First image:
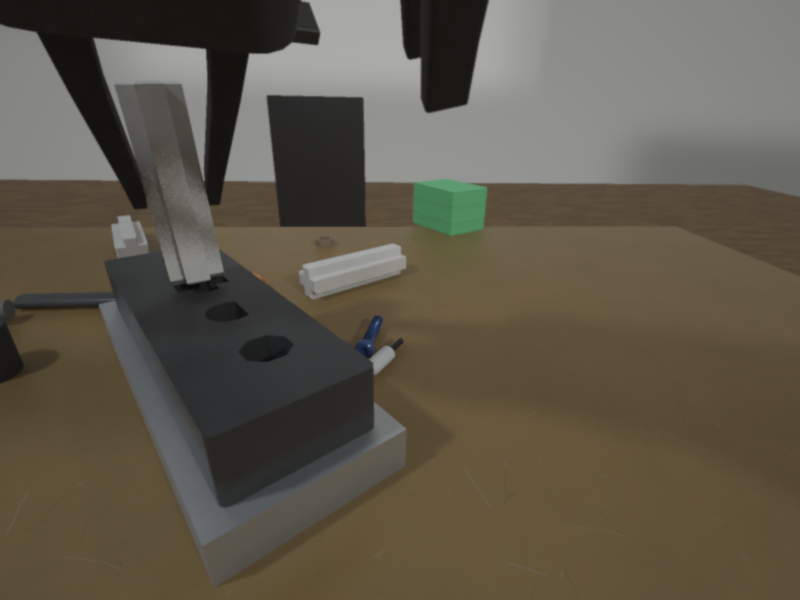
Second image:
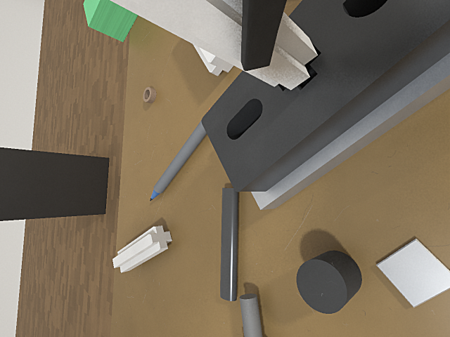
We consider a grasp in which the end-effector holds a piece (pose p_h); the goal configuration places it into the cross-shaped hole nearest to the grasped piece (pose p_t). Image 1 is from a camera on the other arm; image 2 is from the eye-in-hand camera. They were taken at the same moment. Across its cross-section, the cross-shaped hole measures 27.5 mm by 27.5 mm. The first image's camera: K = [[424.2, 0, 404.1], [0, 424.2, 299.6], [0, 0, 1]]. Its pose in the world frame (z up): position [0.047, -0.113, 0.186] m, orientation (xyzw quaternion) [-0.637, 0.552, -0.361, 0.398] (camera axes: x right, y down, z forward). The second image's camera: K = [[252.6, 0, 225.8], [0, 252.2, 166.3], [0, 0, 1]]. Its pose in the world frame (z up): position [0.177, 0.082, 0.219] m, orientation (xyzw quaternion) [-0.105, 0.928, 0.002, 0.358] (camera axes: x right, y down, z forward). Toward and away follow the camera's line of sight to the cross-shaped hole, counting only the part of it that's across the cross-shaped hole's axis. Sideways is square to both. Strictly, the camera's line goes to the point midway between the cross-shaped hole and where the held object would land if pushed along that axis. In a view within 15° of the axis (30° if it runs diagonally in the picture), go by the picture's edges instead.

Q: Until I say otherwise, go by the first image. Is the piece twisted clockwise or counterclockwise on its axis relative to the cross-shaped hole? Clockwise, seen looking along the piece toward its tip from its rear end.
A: clockwise

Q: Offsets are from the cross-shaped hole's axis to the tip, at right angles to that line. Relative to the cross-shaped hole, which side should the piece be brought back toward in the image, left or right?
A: Right

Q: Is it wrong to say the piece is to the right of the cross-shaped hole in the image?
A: Yes

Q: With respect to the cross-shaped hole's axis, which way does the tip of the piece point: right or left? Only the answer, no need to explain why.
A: right
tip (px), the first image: (197, 275)
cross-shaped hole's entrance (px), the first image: (201, 283)
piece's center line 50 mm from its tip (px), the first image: (174, 185)
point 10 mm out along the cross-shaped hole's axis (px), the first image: (198, 267)
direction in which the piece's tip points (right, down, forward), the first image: [0.02, 0.90, 0.44]
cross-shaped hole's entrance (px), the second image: (295, 66)
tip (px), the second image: (291, 64)
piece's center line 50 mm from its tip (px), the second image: (234, 22)
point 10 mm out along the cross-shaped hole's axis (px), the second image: (287, 59)
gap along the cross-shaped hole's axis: 0.6 cm
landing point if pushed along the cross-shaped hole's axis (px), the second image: (296, 67)
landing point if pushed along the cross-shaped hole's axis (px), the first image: (199, 284)
